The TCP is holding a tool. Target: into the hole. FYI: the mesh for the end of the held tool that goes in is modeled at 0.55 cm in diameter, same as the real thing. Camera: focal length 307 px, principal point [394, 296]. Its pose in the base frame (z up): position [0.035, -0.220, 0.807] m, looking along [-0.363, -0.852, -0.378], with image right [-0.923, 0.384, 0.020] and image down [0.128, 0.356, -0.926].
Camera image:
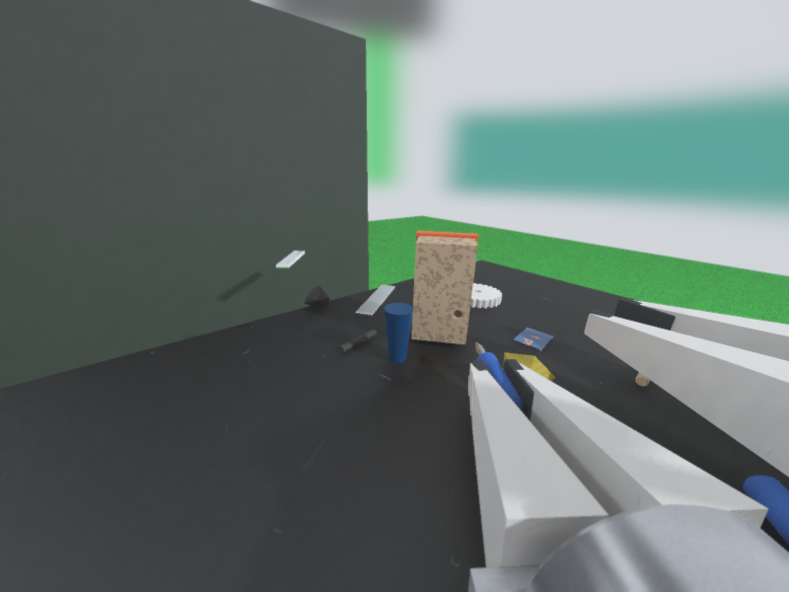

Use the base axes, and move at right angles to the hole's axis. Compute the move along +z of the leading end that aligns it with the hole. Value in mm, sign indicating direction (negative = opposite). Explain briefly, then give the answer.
Move right ≈ -11.6 mm, along [-0.83, 0.52, 0.20]
Move to the far side ≈ -11.2 mm, along [-0.17, 0.11, -0.98]
z: -11.6 × 0.2 + -11.2 × -0.98 = 8.7 mm
Final answer: 8.7
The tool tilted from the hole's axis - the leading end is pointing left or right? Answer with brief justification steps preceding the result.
Leading end at [476, 342]
30 mm back along its center line: [489, 366]
If it were straight, that would be at [479, 366]
The difference has a component of 9.4 px right
At about 1.61 px/mm, that's 9.4 / 1.61 = 5.8 mm
Its tail end leans asin(5.8 / 30) = 11° that way, so its leading end points left
Final answer: left
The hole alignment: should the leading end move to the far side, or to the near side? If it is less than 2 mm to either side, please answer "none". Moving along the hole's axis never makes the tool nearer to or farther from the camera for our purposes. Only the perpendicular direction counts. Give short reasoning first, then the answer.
Leading end at [476, 342], hole at [457, 314]
Gap along the axis ≈ 27.2 mm
Pushed straight in, it lands at [473, 325]
Its miss has a component of 12.4 px to the far side
Scale that way ≈ 1.11 px/mm
Offset = 12.4 / 1.11 = 11.2 mm
Final answer: near side
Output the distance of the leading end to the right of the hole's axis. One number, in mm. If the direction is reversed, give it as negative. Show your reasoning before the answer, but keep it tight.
Leading end at [476, 342], hole at [457, 314]
Gap along the axis ≈ 27.2 mm
Pushed straight in, it lands at [473, 325]
Its miss has a component of 14.6 px right
Scale that way ≈ 1.26 px/mm
Offset = 14.6 / 1.26 = 11.6 mm
Final answer: 11.6
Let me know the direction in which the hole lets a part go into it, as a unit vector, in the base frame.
[-0.53, -0.85, 0.00]
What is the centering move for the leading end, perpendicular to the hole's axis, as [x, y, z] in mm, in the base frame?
[11.5, -7.2, 8.6]
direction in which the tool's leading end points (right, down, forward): [-0.04, -0.39, 0.92]
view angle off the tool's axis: 35°
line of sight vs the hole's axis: 25°
